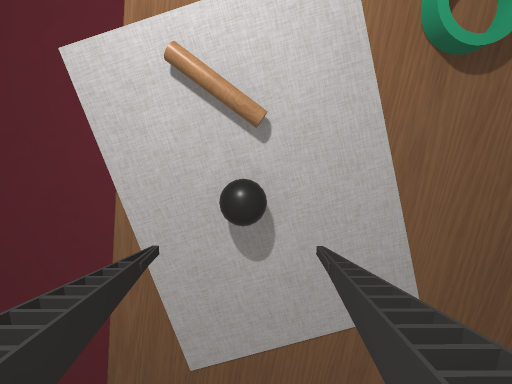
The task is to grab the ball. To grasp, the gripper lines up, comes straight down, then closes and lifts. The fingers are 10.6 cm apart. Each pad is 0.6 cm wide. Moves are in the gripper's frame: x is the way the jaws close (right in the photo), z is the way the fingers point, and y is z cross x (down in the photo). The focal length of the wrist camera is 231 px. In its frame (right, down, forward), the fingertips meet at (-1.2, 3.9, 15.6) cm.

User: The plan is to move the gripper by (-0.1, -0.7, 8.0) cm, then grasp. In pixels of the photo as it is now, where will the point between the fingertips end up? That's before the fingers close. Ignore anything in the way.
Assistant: (242, 210)

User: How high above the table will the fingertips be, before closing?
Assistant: 6.4 cm

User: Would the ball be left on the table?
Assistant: Yes

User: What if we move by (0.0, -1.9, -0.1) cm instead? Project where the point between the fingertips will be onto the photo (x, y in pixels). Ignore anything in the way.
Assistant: (237, 224)

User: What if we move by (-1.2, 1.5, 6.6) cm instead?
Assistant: (230, 235)

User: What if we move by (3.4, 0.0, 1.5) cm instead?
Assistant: (284, 241)

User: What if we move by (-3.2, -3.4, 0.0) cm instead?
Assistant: (189, 199)
